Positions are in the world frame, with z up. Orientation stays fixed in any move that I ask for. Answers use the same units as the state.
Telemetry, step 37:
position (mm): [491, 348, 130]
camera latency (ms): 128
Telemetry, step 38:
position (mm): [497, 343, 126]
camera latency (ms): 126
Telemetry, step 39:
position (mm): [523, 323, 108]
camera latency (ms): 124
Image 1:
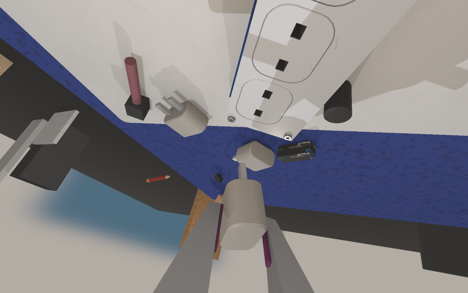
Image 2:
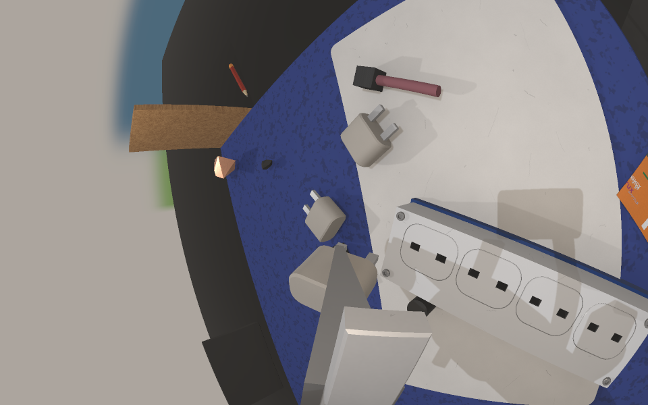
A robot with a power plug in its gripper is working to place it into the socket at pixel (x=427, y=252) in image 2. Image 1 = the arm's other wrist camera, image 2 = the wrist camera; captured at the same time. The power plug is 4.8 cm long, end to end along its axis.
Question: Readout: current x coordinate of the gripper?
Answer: 523 mm
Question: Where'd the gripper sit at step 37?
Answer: [491, 348, 130]
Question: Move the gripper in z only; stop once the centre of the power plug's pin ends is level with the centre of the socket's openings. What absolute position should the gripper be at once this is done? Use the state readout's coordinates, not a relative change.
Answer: [523, 323, 63]
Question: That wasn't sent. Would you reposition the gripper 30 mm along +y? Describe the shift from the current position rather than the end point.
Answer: [0, 30, 0]
